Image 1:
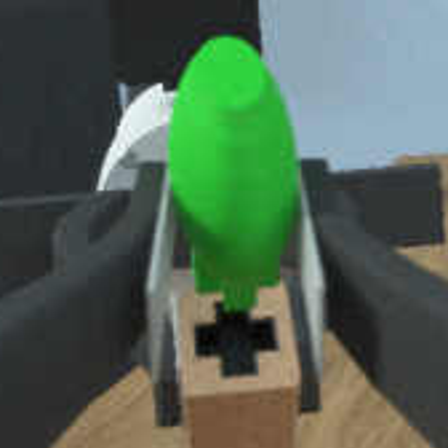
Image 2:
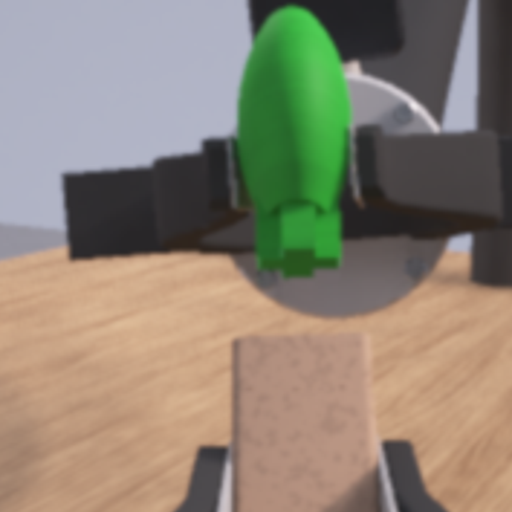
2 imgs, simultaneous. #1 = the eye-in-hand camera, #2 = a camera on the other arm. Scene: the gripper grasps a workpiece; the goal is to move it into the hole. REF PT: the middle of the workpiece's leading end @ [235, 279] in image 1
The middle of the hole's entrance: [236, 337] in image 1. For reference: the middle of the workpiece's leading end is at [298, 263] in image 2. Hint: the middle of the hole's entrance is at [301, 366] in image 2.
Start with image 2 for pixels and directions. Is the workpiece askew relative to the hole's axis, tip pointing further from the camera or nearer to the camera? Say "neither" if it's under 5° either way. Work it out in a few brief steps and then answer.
Tip at [298, 263]
30 mm back along its center line: [291, 61]
If it were straight, that would be at [293, 85]
The difference has a component of 27.2 px nearer to the camera
At about 4.86 px/mm, that's 27.2 / 4.86 = 5.6 mm
Its back end leans asin(5.6 / 30) = 11° that way, so its tip points further from the camera
=> further
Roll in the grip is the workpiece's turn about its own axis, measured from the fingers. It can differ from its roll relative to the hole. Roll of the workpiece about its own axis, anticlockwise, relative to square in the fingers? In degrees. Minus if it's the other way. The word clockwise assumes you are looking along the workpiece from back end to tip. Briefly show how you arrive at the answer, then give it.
Across its tip, its midline runs from [259, 264] to [338, 262]
Square in the fingers, that would run from [259, 266] to [338, 261]
So it's rolled about 7° anticlockwise
=> 7
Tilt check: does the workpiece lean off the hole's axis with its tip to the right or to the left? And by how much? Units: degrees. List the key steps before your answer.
Tip at [298, 263]
30 mm back along its center line: [291, 61]
If it were straight, that would be at [293, 85]
The difference has a component of 0.6 px to the left
At about 7.14 px/mm, that's 0.6 / 7.14 = 0.1 mm
Its back end leans asin(0.1 / 30) = 0° that way
=> 0°
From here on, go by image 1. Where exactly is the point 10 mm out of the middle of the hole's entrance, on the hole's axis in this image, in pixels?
[236, 299]
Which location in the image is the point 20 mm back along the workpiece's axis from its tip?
[232, 164]
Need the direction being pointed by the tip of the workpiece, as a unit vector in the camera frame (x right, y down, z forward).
[0.03, 0.82, 0.57]
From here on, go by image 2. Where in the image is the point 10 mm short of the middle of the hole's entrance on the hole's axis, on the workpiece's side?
[299, 296]
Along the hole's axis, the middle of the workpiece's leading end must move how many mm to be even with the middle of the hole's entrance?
14.9 mm
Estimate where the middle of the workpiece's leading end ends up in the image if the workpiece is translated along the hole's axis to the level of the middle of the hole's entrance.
[301, 366]
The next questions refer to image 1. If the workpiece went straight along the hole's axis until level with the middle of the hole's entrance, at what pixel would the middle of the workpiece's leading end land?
[236, 336]
